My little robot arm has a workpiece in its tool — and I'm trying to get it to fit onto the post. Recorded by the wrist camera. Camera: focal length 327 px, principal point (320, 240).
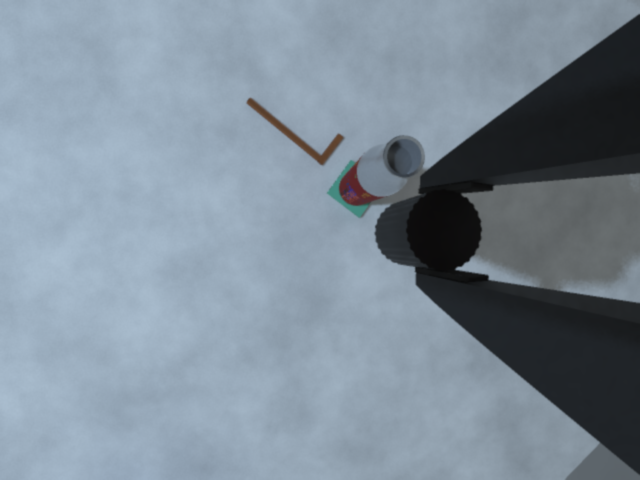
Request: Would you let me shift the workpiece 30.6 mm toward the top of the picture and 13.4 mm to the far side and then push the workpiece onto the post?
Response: No. Tilt the workpiece's rear end 5.9 degrees to the near side, pivoting on its leading end. Then make that move, and slide it straight on.
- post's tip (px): (404, 156)
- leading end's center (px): (405, 233)
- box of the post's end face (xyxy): [383, 134, 425, 178]
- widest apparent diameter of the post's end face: 43 px
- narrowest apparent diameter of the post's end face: 42 px
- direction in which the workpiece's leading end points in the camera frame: [-0.16, 0.01, 0.99]
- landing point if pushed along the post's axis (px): (395, 232)
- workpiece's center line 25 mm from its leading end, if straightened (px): (430, 234)
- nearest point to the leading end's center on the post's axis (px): (415, 149)
